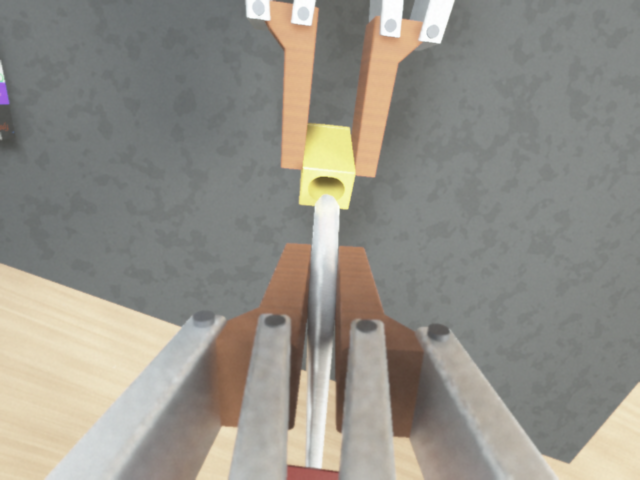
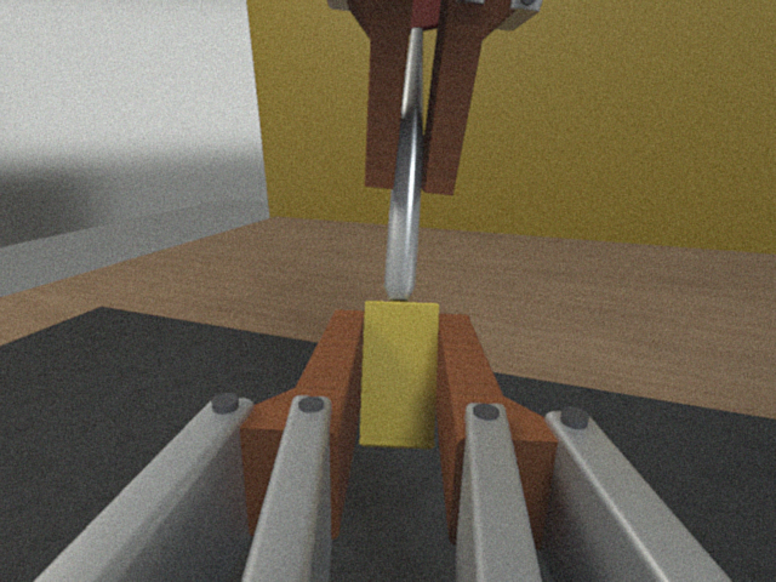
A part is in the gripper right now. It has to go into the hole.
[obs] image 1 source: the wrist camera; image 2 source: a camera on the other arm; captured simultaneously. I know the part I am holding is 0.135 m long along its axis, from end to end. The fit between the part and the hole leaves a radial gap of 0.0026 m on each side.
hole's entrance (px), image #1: (326,189)
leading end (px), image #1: (327,198)
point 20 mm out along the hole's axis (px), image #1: (327,221)
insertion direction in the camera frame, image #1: [0.00, -0.66, 0.75]
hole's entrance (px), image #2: (401,303)
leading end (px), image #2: (398,300)
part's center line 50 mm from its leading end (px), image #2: (409,148)
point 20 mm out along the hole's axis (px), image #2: (404,234)
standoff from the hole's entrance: 0.8 mm
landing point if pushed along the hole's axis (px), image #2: (398,303)
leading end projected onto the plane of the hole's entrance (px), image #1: (327,197)
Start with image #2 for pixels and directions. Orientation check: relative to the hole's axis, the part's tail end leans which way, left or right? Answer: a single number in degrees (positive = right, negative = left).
1.9
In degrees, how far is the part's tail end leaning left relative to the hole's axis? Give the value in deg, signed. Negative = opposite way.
-1.9
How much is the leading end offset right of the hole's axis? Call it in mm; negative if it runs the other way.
-1.0
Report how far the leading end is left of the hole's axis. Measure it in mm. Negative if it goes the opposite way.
1.0
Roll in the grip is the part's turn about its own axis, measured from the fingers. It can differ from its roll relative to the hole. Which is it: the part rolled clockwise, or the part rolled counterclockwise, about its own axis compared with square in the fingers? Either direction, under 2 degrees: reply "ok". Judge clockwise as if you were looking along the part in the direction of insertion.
clockwise
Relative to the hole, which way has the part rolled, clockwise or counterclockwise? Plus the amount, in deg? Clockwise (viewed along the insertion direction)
clockwise, 18.0 degrees
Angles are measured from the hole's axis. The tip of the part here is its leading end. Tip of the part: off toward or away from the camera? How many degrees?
Toward, 11.1°
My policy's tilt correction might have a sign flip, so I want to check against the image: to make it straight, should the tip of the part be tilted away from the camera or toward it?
The tip should be tilted away from the camera.
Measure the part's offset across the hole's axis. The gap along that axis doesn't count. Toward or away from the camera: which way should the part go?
Toward the camera
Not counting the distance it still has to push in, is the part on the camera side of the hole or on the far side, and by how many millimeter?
On the far side, 3.8 mm.
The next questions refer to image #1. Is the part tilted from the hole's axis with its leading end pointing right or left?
right
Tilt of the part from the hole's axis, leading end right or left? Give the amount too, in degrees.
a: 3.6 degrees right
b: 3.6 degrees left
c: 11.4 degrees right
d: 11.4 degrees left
a
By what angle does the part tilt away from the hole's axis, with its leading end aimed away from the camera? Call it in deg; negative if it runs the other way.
-10.7
